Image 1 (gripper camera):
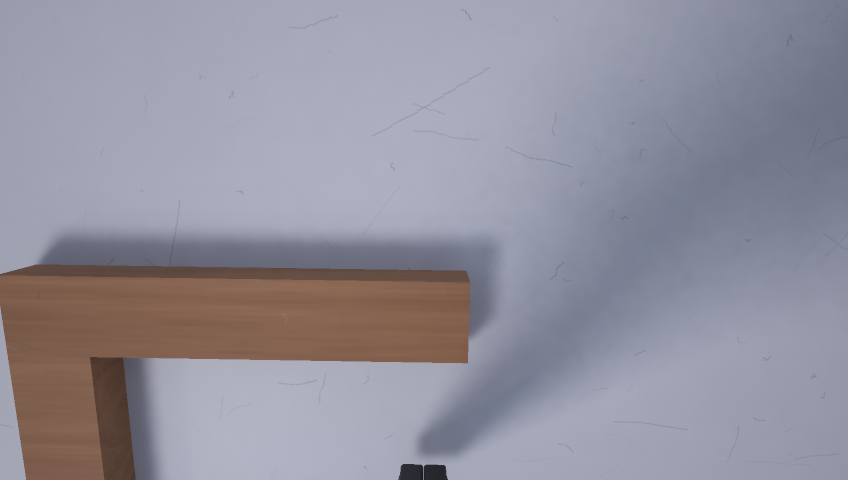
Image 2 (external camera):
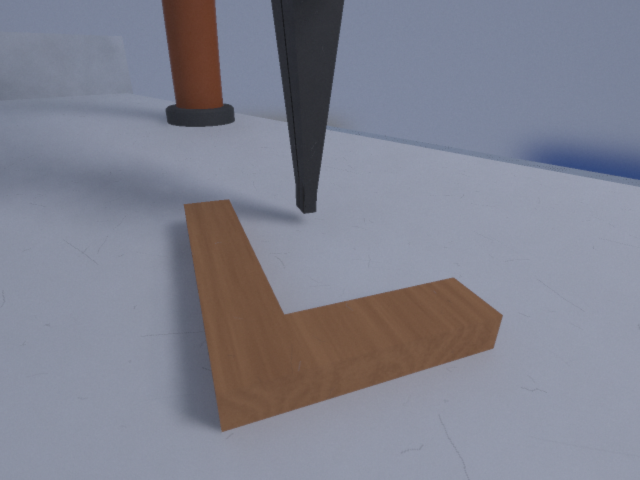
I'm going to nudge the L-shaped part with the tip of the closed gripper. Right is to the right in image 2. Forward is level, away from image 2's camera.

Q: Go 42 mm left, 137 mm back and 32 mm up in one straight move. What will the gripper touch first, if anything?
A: Nothing
